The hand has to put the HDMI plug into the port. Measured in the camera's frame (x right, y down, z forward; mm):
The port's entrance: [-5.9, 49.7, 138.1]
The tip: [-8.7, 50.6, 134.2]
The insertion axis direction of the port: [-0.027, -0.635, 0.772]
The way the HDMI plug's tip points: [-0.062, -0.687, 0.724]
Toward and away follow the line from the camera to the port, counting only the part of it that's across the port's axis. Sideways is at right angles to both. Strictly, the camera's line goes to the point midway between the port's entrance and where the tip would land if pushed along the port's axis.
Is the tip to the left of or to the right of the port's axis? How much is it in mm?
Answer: 3.0 mm left
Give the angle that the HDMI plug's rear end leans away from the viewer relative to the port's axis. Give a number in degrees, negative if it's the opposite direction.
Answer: 4
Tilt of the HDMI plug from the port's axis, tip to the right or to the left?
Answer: Left
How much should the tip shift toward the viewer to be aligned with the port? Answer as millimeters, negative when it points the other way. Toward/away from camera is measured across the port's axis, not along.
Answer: -1.7
